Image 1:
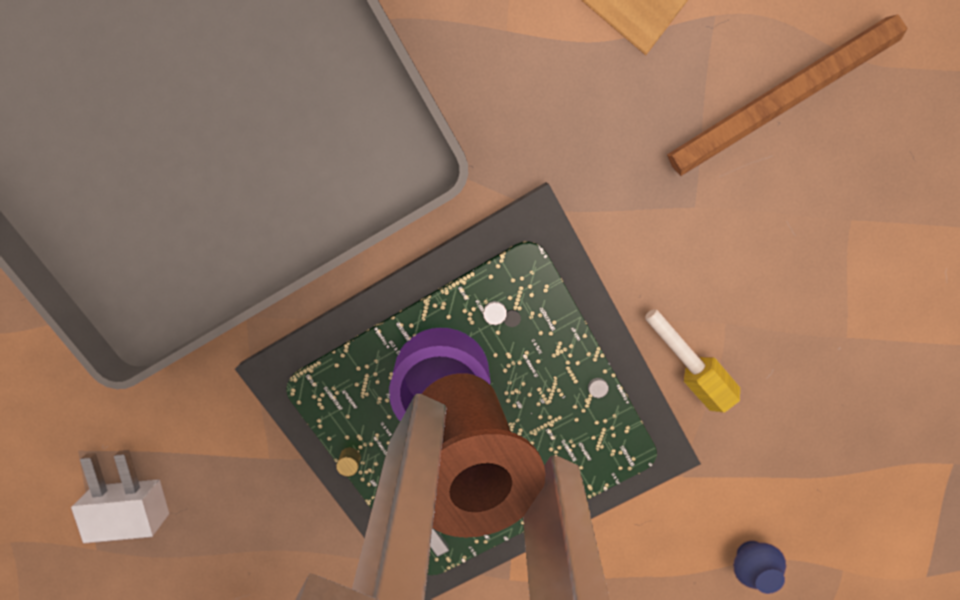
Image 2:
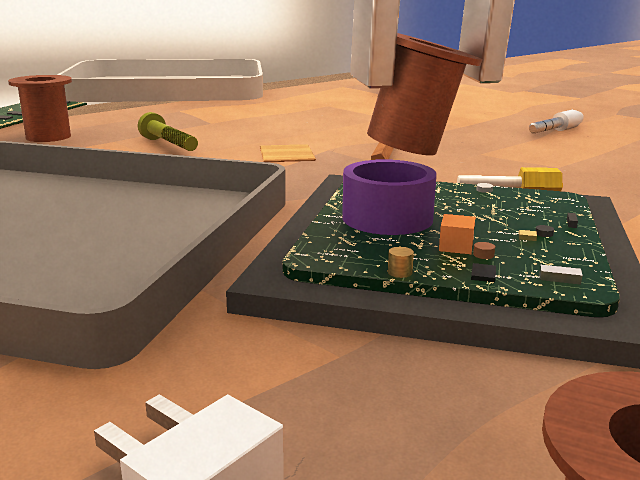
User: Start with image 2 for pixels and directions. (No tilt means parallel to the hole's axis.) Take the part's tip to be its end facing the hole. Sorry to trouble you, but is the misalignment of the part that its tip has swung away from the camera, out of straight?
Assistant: No
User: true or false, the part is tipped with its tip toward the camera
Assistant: true
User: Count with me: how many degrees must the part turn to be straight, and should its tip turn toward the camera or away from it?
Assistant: 2.1 degrees, away from the camera.
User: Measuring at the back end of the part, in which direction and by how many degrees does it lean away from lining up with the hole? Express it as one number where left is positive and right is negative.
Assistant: -14.3°
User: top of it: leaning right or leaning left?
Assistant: right
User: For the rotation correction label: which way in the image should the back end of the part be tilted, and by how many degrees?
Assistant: Left, 14.3°
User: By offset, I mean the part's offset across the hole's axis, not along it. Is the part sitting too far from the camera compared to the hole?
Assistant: Yes
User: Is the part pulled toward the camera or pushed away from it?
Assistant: pushed
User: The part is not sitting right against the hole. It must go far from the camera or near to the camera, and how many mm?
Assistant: Near to the camera, by 3.8 mm.
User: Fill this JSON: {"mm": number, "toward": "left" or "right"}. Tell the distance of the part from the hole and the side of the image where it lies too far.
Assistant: {"mm": 3.5, "toward": "right"}
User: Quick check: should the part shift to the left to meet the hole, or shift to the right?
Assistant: It should shift to the left.
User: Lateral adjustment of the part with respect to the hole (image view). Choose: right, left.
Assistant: Left
